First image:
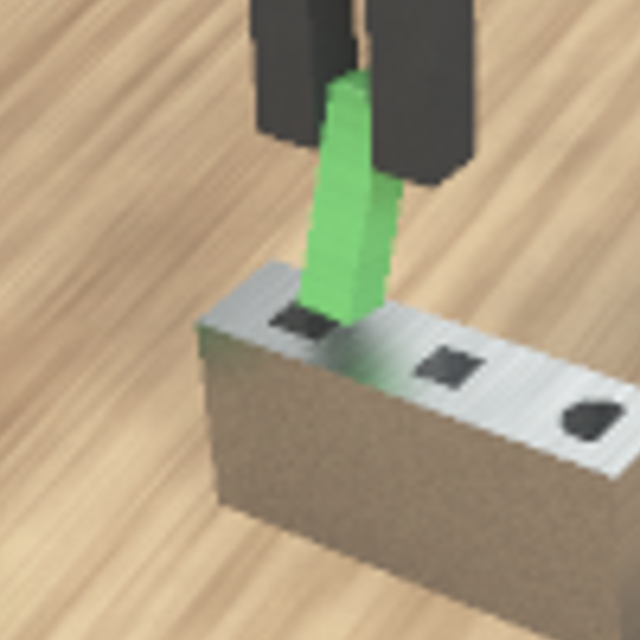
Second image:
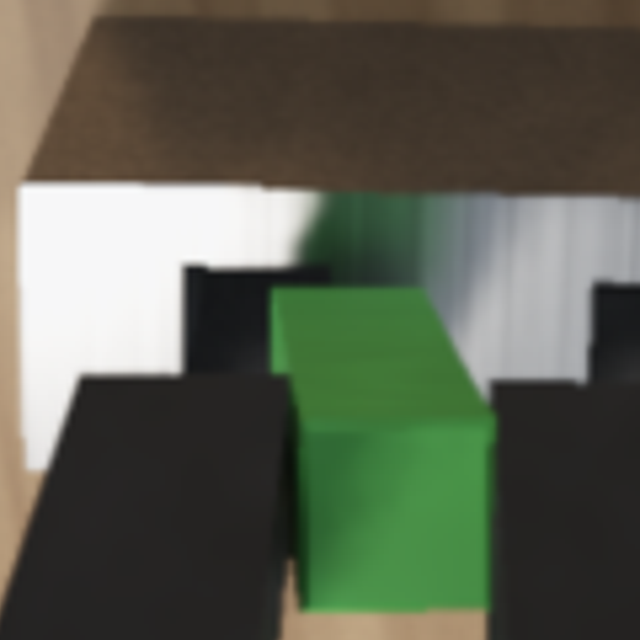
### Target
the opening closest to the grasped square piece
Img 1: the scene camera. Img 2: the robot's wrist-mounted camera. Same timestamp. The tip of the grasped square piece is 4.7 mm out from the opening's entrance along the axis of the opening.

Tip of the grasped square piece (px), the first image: (340, 306)
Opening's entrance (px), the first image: (309, 317)
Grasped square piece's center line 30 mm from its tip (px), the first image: (364, 155)
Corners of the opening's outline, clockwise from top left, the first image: (265, 323), (303, 292), (354, 310), (316, 342)
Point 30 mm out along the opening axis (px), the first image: (296, 178)
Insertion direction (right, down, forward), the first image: [0.12, 0.79, 0.60]
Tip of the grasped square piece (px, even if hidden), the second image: (346, 360)
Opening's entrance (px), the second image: (254, 333)
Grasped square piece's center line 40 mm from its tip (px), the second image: (391, 500)
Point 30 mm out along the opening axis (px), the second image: (224, 529)
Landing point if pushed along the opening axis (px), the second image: (348, 334)
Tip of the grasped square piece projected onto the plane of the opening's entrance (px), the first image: (342, 328)
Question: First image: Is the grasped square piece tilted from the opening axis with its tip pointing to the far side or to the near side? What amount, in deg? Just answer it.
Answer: Near side, 7°
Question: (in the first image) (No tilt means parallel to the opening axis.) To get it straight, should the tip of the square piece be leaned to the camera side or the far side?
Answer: Lean it 7° to the far side.
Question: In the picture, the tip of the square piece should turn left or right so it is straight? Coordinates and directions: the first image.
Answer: right
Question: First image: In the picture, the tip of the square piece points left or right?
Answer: left
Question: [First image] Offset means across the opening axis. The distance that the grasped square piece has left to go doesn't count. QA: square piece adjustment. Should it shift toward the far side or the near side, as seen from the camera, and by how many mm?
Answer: Far side, 4.4 mm
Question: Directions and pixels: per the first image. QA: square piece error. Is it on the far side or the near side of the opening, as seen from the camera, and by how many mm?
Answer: Near side, 4.4 mm
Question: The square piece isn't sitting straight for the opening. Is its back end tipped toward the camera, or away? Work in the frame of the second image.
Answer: Toward
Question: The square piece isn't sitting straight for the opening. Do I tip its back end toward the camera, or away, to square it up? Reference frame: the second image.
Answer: Away
